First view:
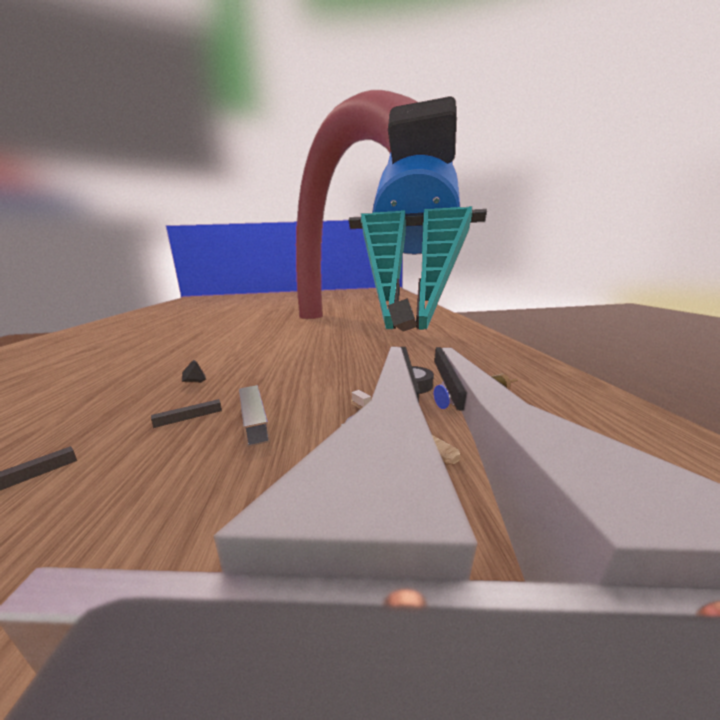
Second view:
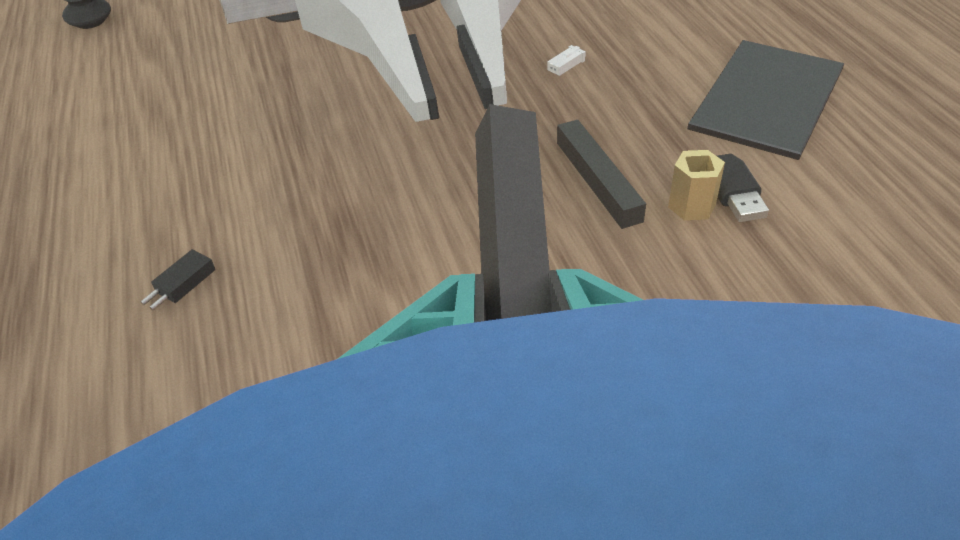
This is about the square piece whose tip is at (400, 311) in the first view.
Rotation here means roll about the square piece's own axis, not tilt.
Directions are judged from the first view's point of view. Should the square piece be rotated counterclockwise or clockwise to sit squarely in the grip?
clockwise
